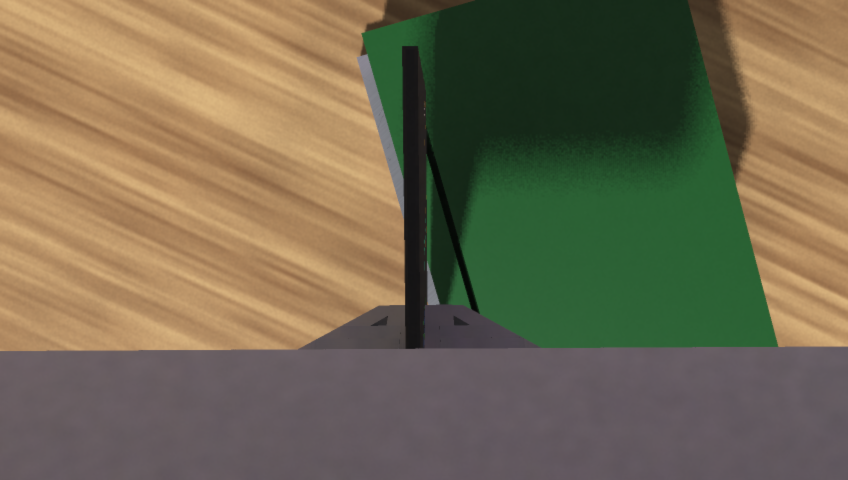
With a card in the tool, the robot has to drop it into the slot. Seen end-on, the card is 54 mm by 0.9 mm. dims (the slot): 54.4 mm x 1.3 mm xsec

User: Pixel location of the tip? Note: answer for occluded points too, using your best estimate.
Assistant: [424, 253]
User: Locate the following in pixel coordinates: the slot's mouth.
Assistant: [461, 261]
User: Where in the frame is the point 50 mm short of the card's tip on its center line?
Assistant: [421, 334]
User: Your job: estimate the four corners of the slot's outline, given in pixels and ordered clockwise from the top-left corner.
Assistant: [417, 120], [424, 118], [504, 399], [497, 401]
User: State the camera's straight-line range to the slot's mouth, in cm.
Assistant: 14.2 cm
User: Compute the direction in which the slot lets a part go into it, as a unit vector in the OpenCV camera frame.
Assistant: [-0.02, -0.06, 1.00]
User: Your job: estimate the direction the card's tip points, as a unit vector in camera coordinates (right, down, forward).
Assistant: [0.01, -0.16, 0.99]
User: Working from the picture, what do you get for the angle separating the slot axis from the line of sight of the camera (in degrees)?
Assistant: 6 degrees
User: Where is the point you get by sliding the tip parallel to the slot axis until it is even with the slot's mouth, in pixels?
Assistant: [423, 250]
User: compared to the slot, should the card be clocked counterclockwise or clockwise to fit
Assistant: counterclockwise
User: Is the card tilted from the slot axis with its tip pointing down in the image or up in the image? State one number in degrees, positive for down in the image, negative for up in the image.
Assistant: -5
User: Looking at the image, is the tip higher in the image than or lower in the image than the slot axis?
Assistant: Higher
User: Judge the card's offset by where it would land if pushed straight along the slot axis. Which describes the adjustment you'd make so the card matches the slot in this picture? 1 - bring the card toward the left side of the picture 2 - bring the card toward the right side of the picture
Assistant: 2
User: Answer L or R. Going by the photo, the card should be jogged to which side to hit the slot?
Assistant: R
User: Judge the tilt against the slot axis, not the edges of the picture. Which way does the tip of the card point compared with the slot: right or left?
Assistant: Right
